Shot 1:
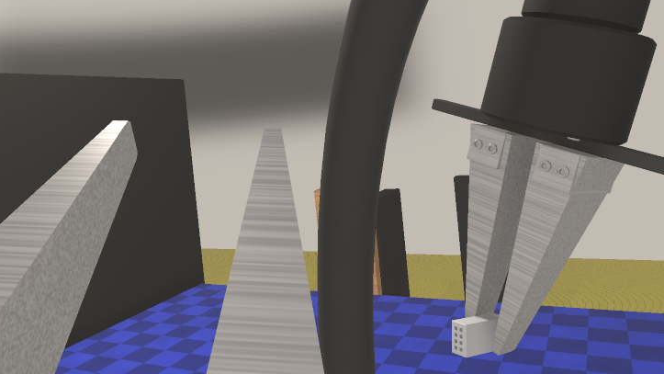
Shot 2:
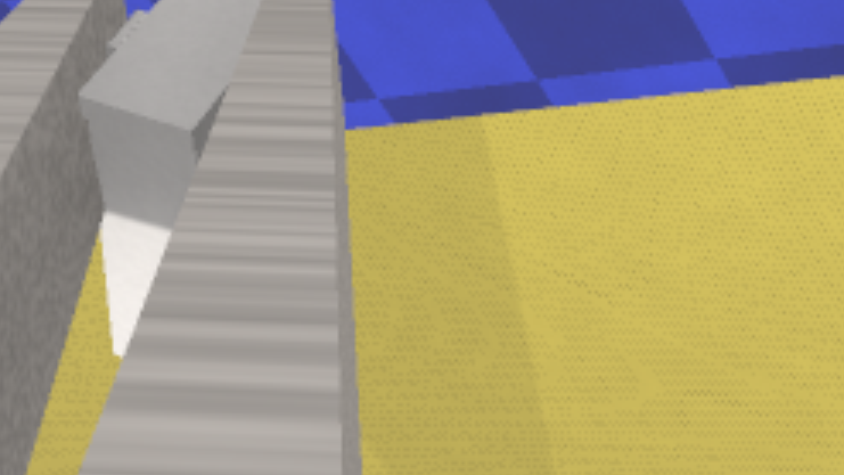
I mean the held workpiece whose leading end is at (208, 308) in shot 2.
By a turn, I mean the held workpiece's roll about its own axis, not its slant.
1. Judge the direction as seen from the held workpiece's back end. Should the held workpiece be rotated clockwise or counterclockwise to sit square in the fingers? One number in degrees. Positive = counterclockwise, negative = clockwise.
16.6
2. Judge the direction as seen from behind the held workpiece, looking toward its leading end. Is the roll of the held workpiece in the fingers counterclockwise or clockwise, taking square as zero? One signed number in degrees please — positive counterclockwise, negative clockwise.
-16.6
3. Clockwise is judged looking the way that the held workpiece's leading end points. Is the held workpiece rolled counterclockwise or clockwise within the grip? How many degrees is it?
clockwise, 16.6 deg
